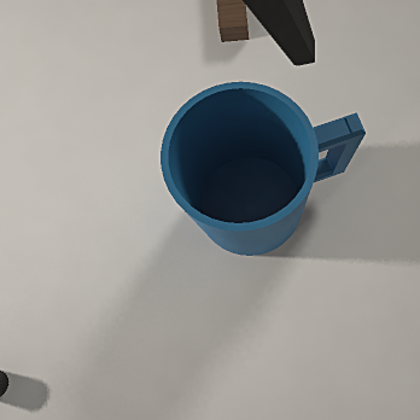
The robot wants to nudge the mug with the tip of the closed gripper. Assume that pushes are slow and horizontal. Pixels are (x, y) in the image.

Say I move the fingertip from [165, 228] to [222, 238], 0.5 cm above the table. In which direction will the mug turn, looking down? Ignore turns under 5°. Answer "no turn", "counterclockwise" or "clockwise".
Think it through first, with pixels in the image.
In the image, it goes mostly right.
The center of mass is at [256, 183]. Projected to the push's height, it's at [258, 198].
The push's line passes below the center of mass.
Pushing right, below the center of mass, turns it counterclockwise.
Answer: counterclockwise
